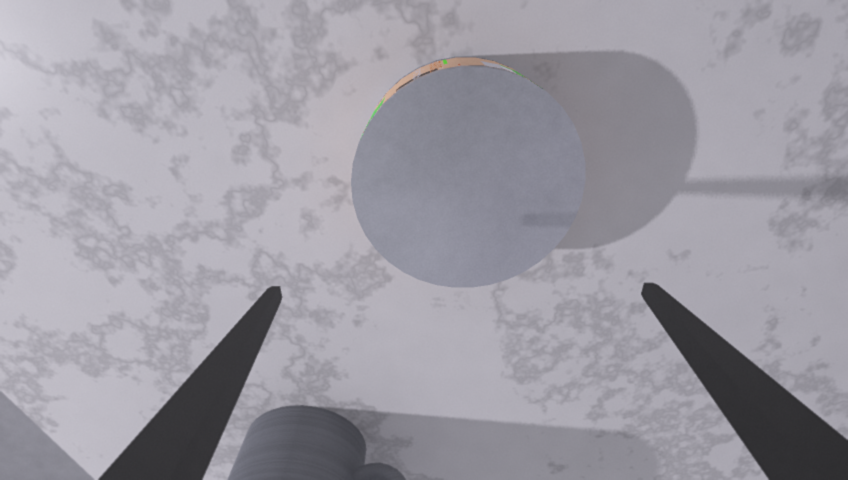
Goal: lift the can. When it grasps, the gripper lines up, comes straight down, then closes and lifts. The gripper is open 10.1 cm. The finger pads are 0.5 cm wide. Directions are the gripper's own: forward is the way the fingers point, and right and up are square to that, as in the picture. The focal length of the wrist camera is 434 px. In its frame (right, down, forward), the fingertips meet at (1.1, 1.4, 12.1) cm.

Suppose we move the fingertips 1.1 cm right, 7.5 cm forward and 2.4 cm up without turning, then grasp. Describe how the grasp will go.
It's held firmly, and lifts cleanly.

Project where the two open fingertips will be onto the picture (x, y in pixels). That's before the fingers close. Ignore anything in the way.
(351, 137) and (600, 134)
